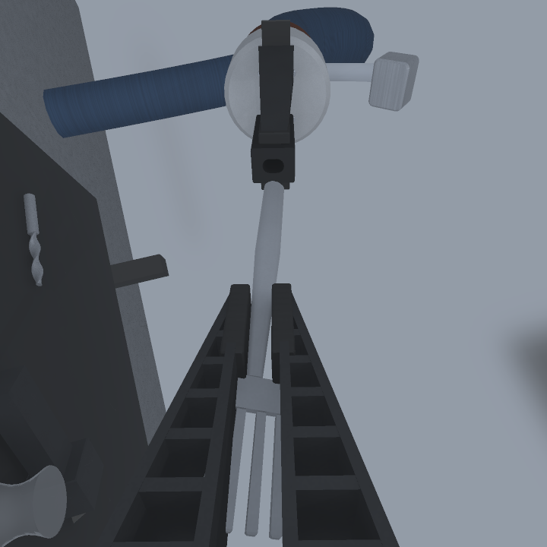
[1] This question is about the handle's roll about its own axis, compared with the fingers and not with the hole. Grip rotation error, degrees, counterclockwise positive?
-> -14°

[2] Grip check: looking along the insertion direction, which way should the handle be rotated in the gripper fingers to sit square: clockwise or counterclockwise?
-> Counterclockwise

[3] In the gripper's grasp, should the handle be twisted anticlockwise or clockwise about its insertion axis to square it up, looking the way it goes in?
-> Anticlockwise

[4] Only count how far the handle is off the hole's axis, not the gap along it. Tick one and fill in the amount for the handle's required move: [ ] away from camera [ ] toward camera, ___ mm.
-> Toward camera, 1.6 mm

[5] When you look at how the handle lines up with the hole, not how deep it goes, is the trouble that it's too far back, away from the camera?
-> Yes

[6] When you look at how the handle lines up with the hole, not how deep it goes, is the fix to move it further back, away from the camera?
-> No

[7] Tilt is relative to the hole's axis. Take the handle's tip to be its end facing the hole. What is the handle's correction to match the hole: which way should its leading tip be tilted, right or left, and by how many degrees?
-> Left, 2 degrees

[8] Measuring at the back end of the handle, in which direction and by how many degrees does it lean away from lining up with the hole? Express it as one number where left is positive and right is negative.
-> +2°

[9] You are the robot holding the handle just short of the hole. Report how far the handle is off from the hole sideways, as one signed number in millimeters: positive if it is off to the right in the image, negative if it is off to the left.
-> +1.2 mm

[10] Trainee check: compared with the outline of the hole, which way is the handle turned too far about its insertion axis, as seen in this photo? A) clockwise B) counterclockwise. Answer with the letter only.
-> A
